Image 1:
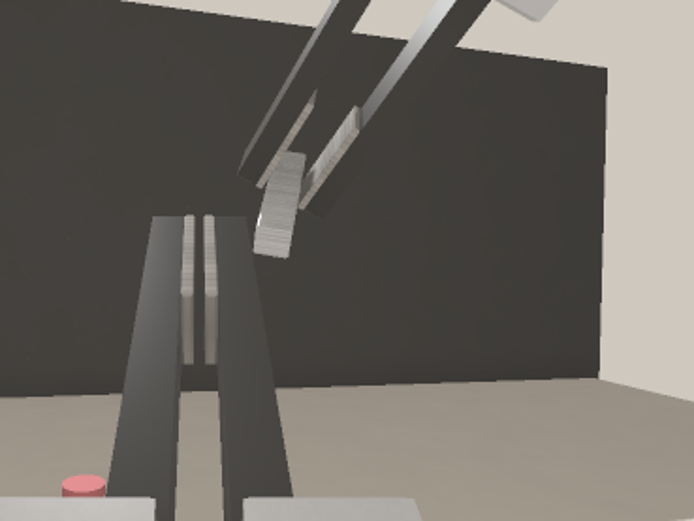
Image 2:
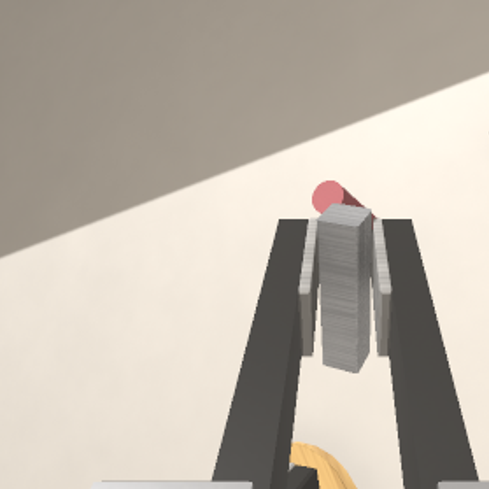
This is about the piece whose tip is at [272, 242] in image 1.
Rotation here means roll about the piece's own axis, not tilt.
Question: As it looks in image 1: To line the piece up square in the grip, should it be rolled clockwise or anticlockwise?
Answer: Clockwise
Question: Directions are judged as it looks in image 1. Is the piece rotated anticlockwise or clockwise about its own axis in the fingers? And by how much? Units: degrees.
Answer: Anticlockwise, 22°
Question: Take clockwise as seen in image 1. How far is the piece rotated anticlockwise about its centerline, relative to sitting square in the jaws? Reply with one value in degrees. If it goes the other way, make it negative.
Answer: 22
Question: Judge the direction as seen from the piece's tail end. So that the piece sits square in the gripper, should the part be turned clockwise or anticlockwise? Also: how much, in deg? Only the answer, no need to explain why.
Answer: Anticlockwise, 22°
